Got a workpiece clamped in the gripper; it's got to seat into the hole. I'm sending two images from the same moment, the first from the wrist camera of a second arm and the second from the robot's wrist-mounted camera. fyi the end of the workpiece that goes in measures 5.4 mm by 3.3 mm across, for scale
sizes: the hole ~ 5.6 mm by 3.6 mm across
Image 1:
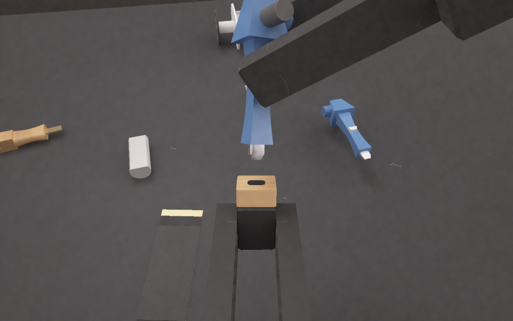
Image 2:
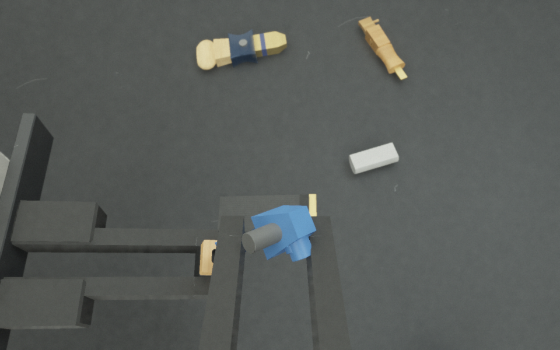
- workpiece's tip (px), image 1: [256, 159]
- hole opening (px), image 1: [256, 182]
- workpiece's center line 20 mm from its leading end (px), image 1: [258, 96]
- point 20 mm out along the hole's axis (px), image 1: [256, 124]
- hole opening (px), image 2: [216, 256]
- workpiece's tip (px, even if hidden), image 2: [220, 251]
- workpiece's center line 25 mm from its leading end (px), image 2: [255, 238]
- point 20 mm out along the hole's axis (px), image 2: [227, 244]
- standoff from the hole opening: 8 mm
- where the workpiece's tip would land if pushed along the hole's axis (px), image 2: [216, 256]
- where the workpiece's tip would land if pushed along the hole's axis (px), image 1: [256, 182]
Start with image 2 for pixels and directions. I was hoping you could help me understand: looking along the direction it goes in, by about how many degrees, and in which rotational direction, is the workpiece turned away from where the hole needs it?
26° counterclockwise
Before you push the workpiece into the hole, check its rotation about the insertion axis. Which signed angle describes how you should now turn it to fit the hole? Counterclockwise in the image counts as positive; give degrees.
-26°
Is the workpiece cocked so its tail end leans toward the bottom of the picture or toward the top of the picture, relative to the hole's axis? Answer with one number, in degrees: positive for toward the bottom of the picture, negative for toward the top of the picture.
1
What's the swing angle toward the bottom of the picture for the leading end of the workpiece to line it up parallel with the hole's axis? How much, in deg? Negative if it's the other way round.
1
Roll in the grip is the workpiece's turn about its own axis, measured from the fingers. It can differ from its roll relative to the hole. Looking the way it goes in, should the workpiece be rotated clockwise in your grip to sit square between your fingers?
Yes
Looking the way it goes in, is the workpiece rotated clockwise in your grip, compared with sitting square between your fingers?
No
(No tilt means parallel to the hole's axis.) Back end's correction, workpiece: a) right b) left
b
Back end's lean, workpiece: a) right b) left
a
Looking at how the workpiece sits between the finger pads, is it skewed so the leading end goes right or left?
left
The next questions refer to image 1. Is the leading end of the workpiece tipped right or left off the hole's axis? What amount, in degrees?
2° left
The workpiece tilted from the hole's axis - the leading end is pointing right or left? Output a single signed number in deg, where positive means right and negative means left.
-2
